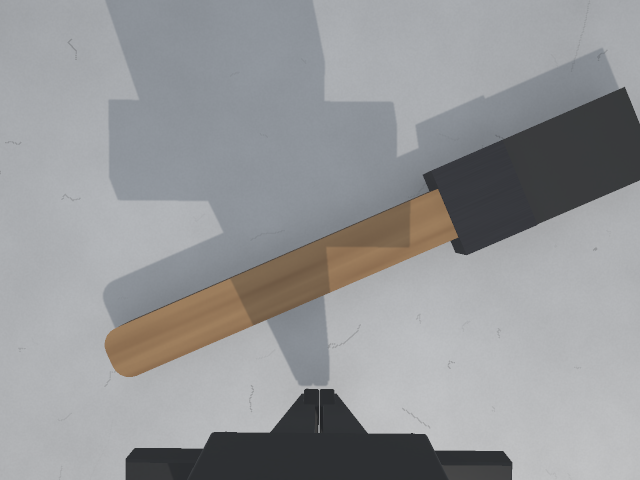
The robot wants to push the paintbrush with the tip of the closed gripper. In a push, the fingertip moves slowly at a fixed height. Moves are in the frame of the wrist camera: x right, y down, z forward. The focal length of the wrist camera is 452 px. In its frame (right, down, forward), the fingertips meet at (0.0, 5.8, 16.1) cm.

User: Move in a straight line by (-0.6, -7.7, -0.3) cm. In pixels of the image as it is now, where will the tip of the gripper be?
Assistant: (302, 185)

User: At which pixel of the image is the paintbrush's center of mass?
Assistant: (405, 229)

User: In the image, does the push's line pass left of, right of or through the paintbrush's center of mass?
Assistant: Left of it

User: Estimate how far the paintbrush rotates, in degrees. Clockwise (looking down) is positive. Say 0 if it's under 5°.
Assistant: 26
